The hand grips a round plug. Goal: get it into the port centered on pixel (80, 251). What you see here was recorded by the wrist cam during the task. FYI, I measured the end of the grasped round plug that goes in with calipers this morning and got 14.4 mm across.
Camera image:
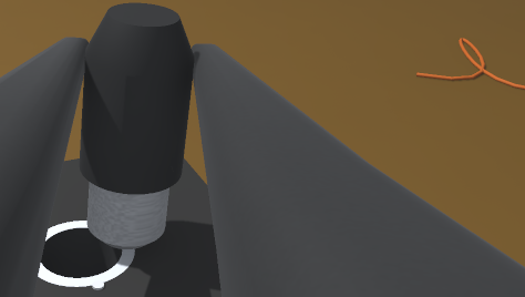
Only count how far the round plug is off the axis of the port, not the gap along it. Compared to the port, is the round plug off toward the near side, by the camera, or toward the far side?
Toward the far side, 3 mm.

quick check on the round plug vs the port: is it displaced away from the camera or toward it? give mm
away from the camera, 3 mm

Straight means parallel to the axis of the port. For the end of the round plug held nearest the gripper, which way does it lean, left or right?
right

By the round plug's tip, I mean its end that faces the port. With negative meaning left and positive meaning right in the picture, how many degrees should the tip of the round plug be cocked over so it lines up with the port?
4°

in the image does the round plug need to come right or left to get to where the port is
left

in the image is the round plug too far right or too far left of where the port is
too far right
